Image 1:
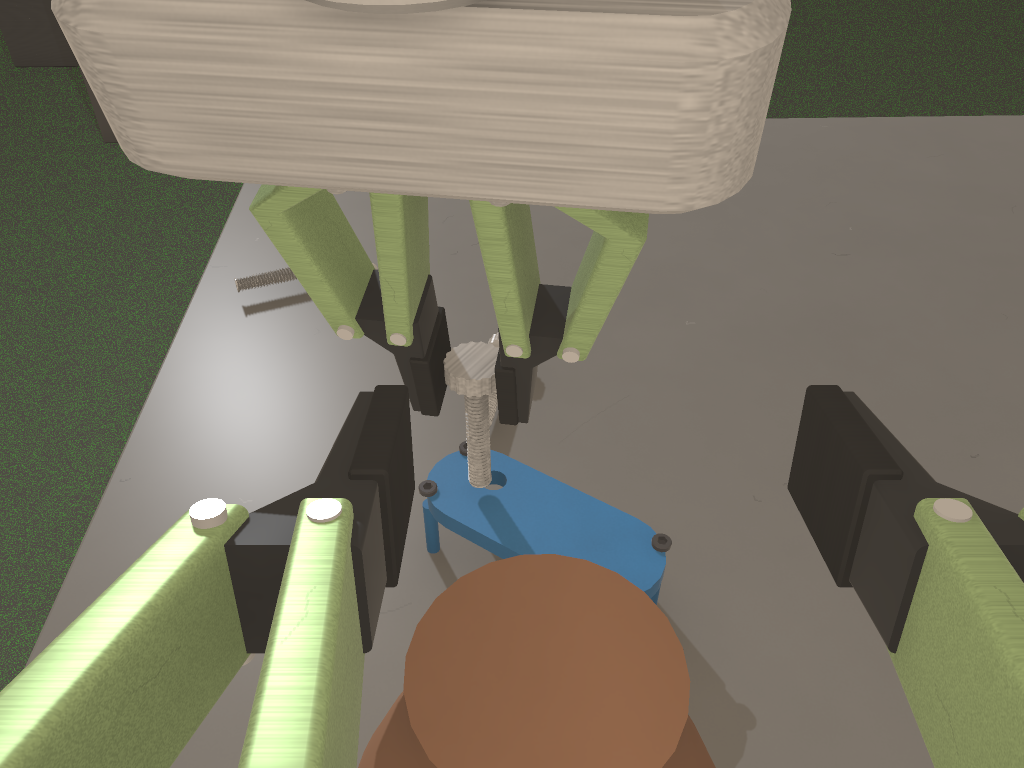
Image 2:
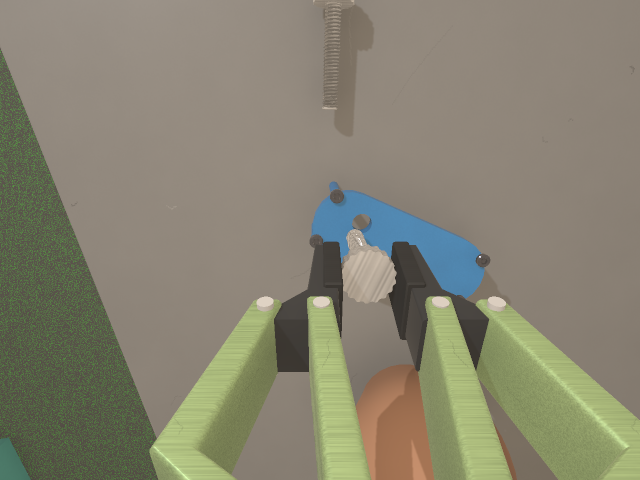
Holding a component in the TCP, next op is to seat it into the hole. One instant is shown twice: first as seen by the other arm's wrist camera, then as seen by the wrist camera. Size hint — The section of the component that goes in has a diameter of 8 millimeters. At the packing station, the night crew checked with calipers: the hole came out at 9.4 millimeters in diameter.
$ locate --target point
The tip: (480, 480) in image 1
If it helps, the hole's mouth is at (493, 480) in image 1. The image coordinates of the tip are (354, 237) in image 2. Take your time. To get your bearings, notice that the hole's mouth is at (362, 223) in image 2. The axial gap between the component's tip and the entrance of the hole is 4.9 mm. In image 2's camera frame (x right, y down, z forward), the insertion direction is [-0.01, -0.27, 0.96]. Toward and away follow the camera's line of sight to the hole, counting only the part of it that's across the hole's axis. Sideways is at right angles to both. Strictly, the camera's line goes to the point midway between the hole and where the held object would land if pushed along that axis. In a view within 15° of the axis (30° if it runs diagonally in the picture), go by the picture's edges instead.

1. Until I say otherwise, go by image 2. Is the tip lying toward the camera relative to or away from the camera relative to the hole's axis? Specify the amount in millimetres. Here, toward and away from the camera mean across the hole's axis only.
away, 3.3 mm
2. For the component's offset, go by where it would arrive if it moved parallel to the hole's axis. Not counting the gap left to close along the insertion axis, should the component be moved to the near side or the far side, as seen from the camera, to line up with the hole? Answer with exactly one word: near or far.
near
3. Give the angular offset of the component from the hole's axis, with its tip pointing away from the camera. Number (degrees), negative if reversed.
1
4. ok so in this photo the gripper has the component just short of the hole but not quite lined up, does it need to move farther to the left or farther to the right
farther to the right
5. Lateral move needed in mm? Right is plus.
5.5 mm
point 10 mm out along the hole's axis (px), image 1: (493, 460)
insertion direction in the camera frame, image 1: [0.00, 0.76, 0.65]
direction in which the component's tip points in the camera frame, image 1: [0.00, 0.77, 0.64]
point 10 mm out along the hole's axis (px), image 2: (364, 228)
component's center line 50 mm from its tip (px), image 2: (367, 274)
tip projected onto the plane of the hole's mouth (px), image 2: (353, 234)
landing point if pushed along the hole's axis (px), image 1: (480, 489)
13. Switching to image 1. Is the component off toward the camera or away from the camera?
toward the camera
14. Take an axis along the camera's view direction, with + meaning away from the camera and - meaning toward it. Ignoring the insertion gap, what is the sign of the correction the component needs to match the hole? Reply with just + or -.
+
